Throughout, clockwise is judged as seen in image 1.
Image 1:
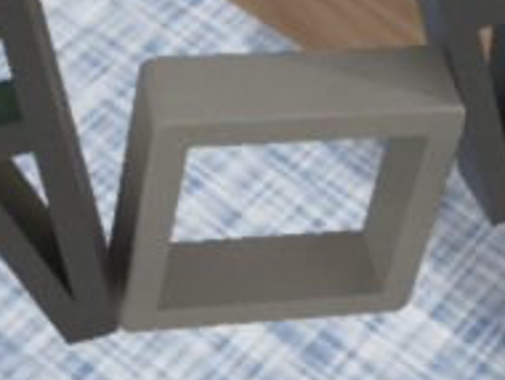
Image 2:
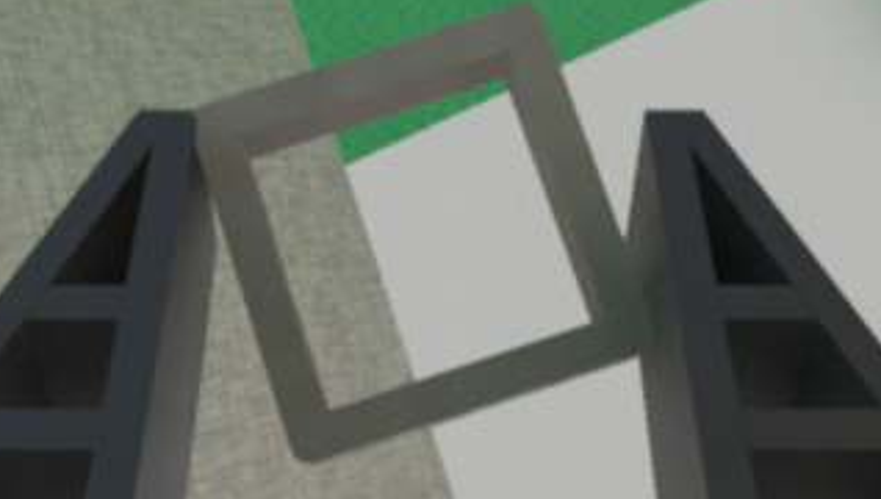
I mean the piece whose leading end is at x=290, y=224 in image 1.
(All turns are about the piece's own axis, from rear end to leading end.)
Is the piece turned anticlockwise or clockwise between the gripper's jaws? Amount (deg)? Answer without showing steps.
Clockwise, 18.5 degrees
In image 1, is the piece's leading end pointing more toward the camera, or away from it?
Toward
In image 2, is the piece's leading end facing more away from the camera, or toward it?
Away
